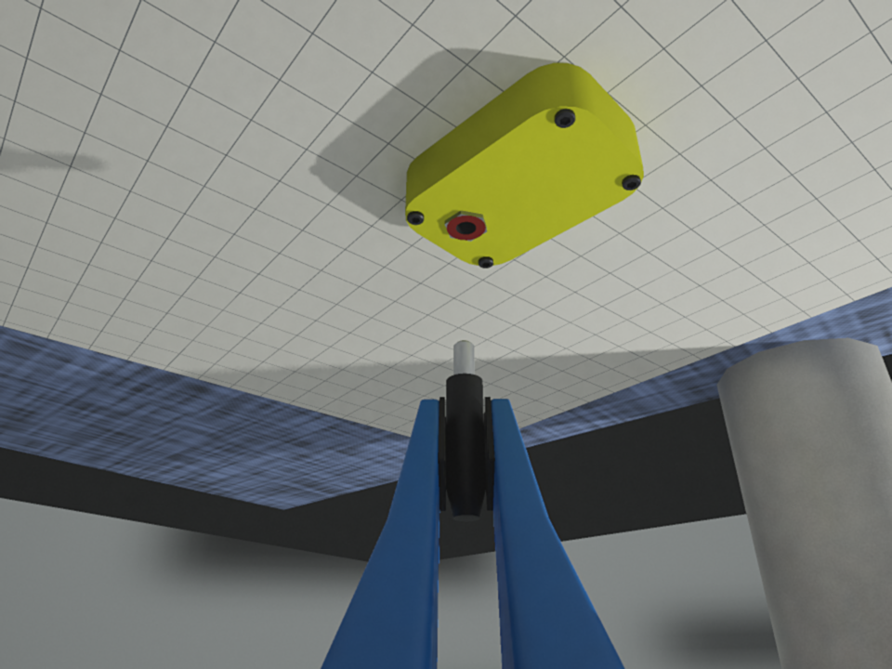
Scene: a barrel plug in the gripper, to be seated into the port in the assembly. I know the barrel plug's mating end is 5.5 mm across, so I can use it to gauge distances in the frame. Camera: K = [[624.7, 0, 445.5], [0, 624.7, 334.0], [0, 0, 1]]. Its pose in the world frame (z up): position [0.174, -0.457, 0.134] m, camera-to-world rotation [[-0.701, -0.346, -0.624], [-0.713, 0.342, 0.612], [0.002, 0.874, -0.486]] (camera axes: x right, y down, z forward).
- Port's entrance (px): (466, 228)
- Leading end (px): (463, 343)
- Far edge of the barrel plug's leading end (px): (463, 347)
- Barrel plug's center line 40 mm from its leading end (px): (466, 494)
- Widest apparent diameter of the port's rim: 20 px
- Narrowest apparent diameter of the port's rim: 13 px
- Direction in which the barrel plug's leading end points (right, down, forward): [0.00, -0.87, 0.50]
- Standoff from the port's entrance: 39.0 mm
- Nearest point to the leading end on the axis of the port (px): (468, 344)
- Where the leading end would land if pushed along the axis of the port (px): (461, 227)
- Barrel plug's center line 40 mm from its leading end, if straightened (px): (466, 494)
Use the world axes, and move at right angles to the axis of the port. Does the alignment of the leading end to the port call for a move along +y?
No
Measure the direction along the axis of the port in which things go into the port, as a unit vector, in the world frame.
[0.00, 0.00, -1.00]
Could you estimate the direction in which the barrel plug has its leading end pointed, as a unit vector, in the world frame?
[-0.01, 0.01, -1.00]
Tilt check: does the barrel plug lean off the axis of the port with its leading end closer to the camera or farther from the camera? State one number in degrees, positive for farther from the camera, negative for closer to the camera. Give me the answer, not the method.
+1
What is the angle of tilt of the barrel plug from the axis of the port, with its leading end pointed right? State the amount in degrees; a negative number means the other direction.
0
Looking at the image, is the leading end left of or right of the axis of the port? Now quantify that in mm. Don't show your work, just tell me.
Left, 1.3 mm
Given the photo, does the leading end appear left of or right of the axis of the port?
Left
